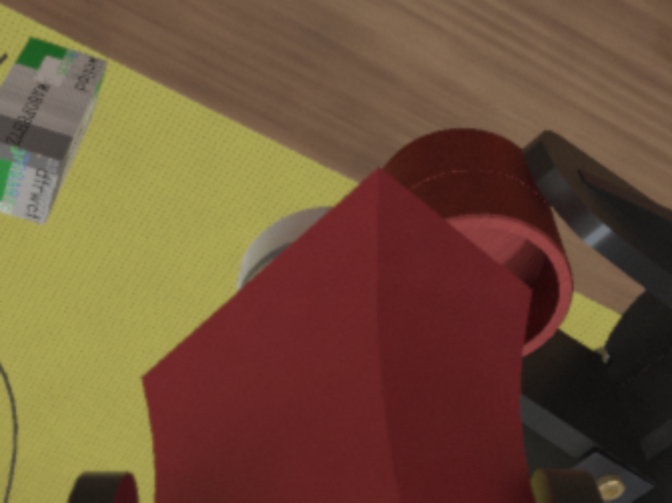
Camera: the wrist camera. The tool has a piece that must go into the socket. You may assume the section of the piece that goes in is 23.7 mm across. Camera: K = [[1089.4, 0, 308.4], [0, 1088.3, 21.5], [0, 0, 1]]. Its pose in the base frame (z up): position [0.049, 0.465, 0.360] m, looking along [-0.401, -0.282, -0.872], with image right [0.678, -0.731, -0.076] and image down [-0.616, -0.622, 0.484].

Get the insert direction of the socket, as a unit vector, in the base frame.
[-0.09, 0.00, -1.00]

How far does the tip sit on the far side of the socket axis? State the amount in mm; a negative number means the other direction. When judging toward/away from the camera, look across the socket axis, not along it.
-17.1

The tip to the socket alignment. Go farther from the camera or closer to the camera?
Farther

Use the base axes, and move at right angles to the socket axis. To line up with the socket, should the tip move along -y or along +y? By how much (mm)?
-y, 25.6 mm

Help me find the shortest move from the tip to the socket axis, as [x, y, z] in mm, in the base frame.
[4.0, -25.6, -0.5]

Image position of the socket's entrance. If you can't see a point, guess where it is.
(476, 295)

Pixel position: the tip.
(331, 278)

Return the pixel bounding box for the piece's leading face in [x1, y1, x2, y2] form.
[243, 206, 417, 346]

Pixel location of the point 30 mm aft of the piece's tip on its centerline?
(333, 464)

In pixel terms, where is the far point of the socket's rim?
(481, 359)

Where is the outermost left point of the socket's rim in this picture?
(393, 303)

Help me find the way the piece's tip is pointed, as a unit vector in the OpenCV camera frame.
[0.01, -0.43, 0.90]

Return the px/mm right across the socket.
6.9

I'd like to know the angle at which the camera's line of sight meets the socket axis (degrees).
40°

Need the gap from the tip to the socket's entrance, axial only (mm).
14.5 mm

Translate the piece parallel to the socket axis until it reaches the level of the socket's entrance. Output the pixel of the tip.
(330, 212)
